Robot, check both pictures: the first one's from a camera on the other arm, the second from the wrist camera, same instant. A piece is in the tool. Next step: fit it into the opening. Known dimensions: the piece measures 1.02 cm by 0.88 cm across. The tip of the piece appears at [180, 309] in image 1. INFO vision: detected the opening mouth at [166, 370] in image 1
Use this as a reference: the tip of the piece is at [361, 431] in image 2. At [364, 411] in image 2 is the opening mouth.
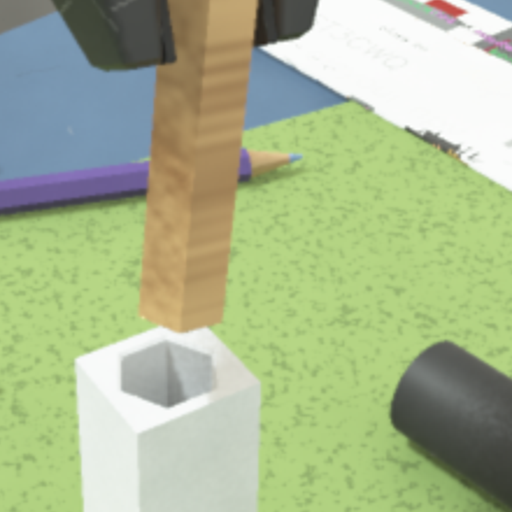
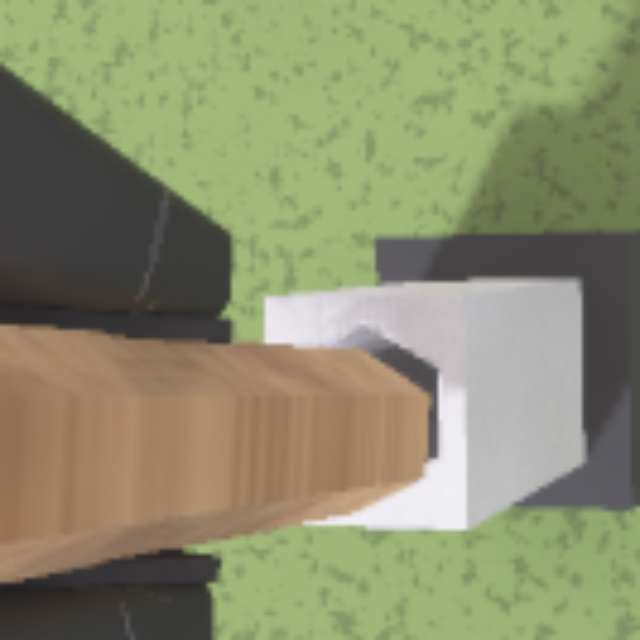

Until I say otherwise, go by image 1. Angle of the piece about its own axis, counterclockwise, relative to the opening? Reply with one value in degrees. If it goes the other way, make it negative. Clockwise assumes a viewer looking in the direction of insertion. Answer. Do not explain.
-3
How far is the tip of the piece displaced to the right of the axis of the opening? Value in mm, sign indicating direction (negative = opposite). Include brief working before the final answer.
Tip at [180, 309], opening at [166, 370]
Gap along the axis ≈ 11.0 mm
Pushed straight in, it lands at [181, 388]
Its miss has a component of 14.0 px right
Scale that way ≈ 9.03 px/mm
Offset = 14.0 / 9.03 = 1.6 mm
Final answer: 1.6
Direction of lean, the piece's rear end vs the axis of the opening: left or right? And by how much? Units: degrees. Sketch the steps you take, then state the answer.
Tip at [180, 309]
30 mm back along its center line: [203, 58]
If it were straight, that would be at [178, 61]
The difference has a component of 25.3 px right
At about 10.46 px/mm, that's 25.3 / 10.46 = 2.4 mm
Its rear end leans asin(2.4 / 30) = 5° that way, so its tip points left
Final answer: 5 degrees right
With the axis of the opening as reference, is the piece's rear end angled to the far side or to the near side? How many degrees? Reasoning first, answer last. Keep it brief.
If it were straight, the piece would be seen about 52° from end-on
It's seen about 53° from end-on
Its rear end leans 53 - 52 = 1° to the far side, so its tip points to the near side
Final answer: 1 degree to the far side
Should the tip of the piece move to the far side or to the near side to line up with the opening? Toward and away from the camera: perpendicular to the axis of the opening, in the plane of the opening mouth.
Far side
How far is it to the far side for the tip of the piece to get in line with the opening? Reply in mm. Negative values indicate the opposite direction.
3.0
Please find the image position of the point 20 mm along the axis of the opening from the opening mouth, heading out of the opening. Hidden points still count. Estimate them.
[164, 223]
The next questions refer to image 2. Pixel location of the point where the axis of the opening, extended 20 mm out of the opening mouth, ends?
[257, 443]
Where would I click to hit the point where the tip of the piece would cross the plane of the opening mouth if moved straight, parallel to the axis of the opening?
[412, 415]
